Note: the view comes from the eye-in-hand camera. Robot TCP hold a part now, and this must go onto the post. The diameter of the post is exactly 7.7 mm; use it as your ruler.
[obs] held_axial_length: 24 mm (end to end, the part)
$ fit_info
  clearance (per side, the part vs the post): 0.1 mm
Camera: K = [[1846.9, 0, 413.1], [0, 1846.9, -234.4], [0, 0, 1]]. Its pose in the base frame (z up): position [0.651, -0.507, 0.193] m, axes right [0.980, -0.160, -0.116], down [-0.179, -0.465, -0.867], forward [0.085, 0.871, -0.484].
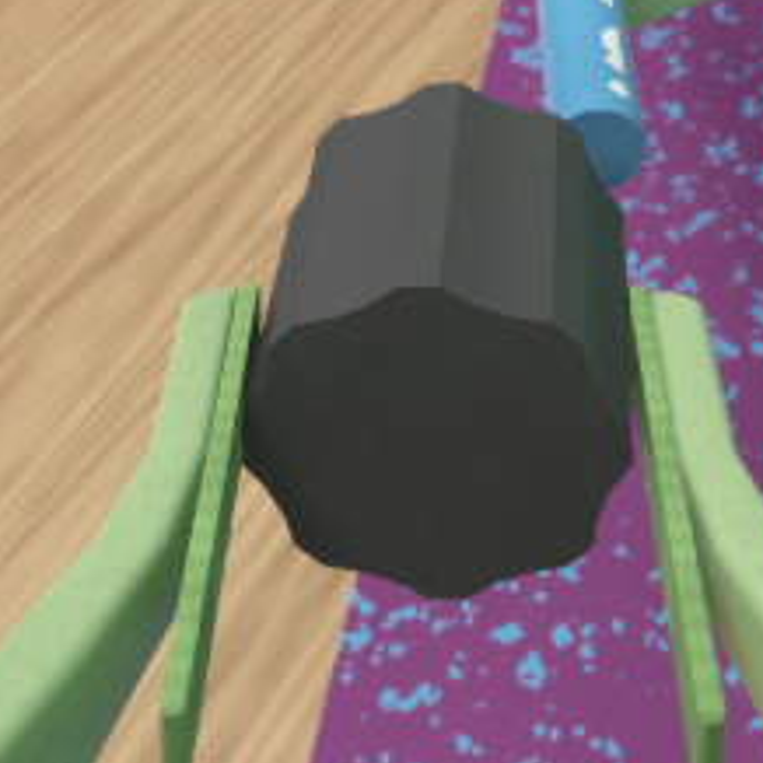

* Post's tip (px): [598, 150]
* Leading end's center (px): [456, 224]
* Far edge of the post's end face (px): [600, 190]
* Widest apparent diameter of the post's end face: 96 px
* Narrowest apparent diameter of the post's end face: 80 px
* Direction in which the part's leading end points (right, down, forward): [0.08, -0.37, 0.92]
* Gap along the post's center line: 9.3 mm
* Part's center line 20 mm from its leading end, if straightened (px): [457, 409]
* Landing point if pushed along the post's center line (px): [456, 154]

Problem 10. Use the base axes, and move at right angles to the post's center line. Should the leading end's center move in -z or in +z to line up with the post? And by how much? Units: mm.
-z, 0.8 mm

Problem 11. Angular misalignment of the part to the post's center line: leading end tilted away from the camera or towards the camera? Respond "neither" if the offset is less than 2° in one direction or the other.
neither

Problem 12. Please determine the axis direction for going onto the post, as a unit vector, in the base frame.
[0.17, 0.98, -0.12]

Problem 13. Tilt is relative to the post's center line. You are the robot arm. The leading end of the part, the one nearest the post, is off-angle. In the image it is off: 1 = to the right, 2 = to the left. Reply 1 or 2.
1

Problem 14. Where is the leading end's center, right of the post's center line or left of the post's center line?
Left

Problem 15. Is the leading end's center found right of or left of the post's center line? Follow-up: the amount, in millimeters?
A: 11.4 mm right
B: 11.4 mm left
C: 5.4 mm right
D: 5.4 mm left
B

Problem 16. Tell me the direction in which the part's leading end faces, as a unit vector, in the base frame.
[0.23, 0.96, -0.13]
